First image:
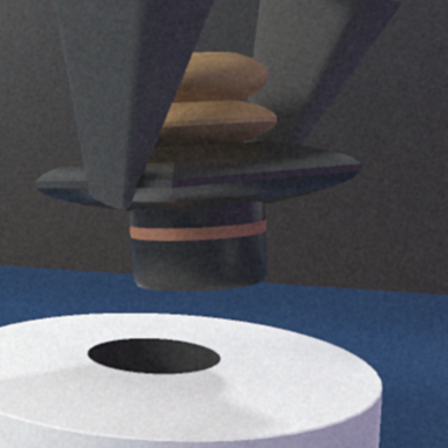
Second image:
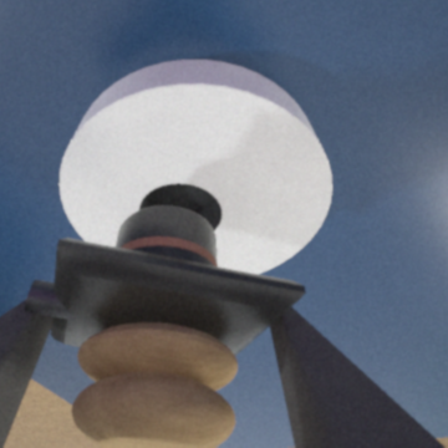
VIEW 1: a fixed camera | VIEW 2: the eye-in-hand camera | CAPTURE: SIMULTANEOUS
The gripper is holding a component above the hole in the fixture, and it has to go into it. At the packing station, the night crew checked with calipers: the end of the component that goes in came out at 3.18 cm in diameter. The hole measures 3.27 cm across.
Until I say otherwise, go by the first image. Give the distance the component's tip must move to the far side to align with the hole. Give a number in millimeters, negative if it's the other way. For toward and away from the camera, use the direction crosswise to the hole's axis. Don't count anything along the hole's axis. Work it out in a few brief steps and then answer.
The first image: leading end at (200,281), hole at (153,354)
The second image: leading end at (167,235), hole at (180,214)
Let g be the gap along the axis, d the offset away from the first image's camera, and s the offset to the right in the first image
s ≈ 10.6 mm
In the first image it looks 17.8 mm out along the axis: 0.96 g + 0.27 d - 0.01 s = 17.8
In the second image it looks -3.9 mm across the axis (right is positive): -0.82 d - 0.57 s = -3.9
Solving: g = 19.4 mm, d = -2.6 mm
Answer: +2.6

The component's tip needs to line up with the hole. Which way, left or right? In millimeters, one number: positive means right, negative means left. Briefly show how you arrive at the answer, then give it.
Leading end at (200,281), hole at (153,354)
Gap along the axis ≈ 19.3 mm
Pushed straight in, it lands at (197,359)
Its miss has a component of 43.9 px right
Scale that way ≈ 4.14 px/mm
Offset = 43.9 / 4.14 = 10.6 mm
Answer: -10.6

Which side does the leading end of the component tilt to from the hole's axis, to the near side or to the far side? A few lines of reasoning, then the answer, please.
If it were straight, the component would be seen about 79° from end-on
It's seen about 82° from end-on
Its back end leans 82 - 79 = 3° to the far side, so its leading end points to the near side
Answer: Near side

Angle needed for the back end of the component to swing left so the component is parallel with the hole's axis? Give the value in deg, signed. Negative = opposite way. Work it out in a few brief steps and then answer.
Leading end at (200,281)
50 mm back along its center line: (190,69)
If it were straight, that would be at (208,68)
The difference has a component of 17.7 px left
At about 4.33 px/mm, that's 17.7 / 4.33 = 4.1 mm
Its back end leans asin(4.1 / 50) = 5° that way, so its leading end points right
Answer: -5
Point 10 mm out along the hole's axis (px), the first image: (154,314)
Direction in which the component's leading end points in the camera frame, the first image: [0.06, 1.00, 0.08]
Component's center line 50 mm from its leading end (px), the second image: (152,431)
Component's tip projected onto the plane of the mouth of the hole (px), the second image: (171,194)
